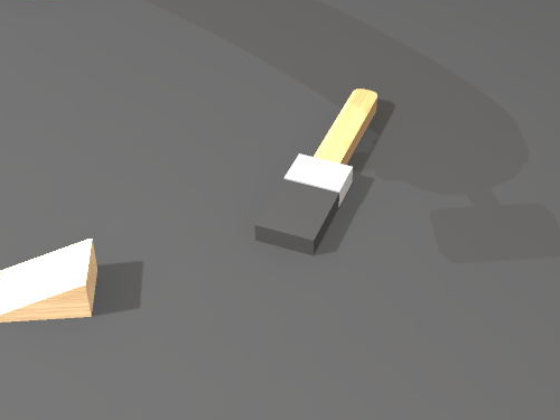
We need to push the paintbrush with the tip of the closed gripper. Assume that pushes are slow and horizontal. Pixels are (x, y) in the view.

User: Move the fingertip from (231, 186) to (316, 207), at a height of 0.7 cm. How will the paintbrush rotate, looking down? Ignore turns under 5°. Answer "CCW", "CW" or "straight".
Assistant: CCW

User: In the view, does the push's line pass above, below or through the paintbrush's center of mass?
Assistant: Below it

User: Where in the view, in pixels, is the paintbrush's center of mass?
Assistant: (324, 170)
